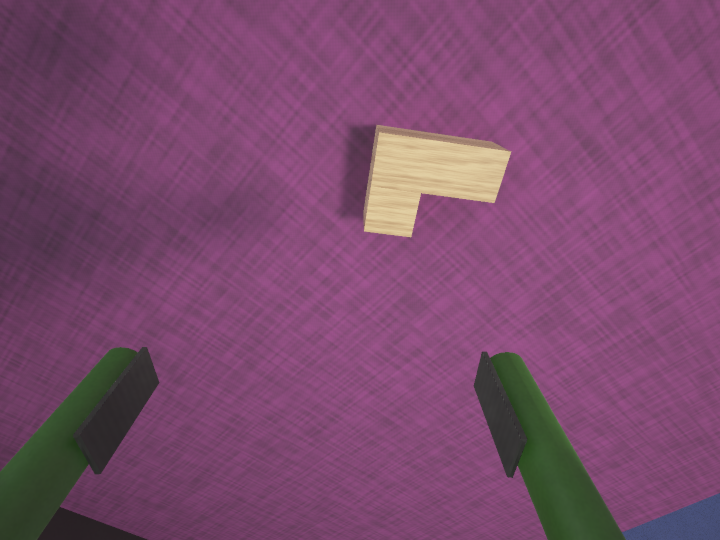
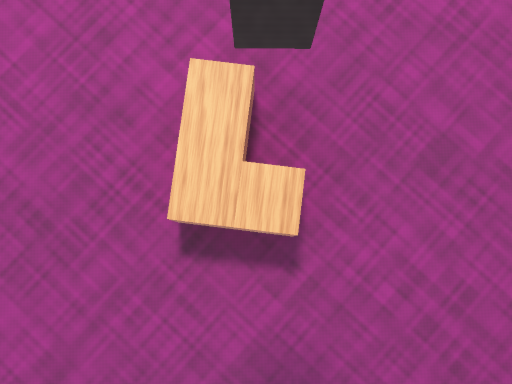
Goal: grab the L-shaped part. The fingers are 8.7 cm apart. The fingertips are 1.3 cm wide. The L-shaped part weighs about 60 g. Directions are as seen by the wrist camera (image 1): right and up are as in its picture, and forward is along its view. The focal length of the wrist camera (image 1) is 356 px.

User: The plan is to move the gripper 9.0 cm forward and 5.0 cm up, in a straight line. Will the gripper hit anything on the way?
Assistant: No
